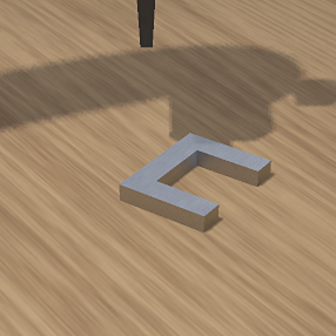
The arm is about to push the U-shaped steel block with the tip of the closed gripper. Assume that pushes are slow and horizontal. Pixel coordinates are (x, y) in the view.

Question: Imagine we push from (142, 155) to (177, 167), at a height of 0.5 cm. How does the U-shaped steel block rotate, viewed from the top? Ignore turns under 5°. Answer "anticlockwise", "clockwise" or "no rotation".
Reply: clockwise
